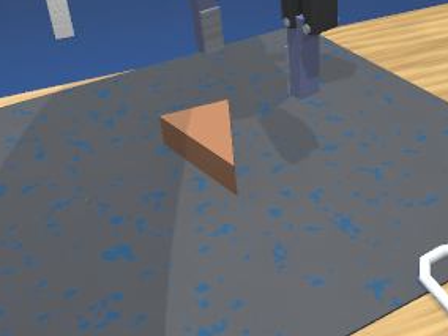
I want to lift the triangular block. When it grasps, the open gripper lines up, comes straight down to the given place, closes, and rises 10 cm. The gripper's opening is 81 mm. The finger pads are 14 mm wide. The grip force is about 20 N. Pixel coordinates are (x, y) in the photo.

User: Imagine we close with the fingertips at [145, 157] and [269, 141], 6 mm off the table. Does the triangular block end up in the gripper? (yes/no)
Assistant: yes
